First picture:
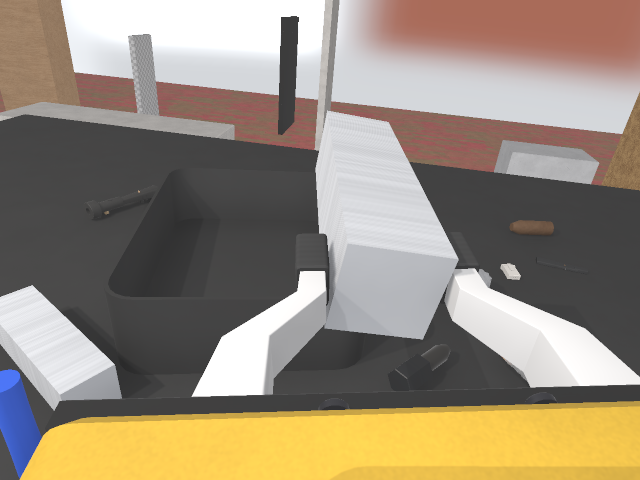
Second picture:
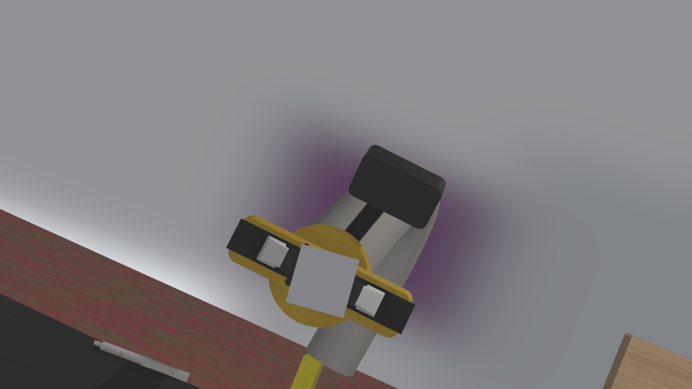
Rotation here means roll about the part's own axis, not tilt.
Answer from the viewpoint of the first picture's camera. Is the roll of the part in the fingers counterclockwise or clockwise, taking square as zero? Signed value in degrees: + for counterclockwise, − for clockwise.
-10.5
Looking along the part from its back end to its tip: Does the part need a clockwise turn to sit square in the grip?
No
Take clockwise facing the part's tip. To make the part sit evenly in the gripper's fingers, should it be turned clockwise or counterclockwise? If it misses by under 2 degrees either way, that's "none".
Clockwise
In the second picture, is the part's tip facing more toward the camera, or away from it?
Toward
